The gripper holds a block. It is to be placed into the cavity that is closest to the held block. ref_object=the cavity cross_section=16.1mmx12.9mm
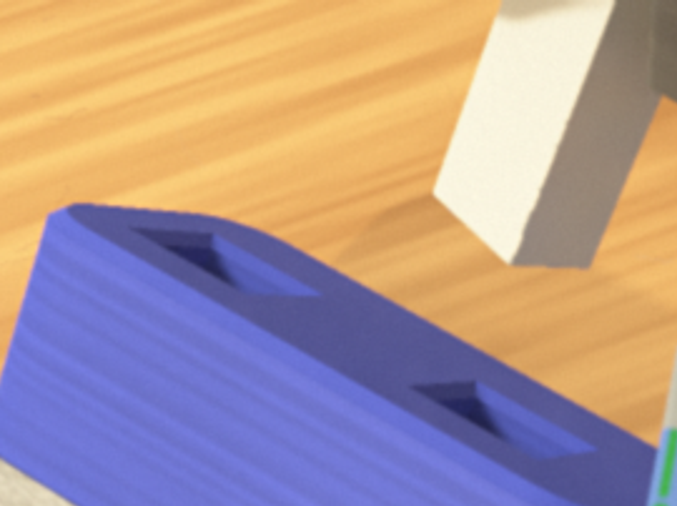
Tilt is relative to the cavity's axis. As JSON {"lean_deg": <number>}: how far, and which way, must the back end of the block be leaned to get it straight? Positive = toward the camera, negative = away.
{"lean_deg": -11.6}

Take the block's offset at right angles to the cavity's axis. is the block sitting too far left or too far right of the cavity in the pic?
too far left

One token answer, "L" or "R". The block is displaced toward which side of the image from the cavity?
L

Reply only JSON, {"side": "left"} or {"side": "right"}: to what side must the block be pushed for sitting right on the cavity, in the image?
{"side": "right"}

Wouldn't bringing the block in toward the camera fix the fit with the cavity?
No

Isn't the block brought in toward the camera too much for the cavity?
Yes

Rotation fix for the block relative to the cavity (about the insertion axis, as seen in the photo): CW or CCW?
CCW

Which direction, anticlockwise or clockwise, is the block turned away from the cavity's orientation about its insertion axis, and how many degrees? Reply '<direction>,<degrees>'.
clockwise,16.9
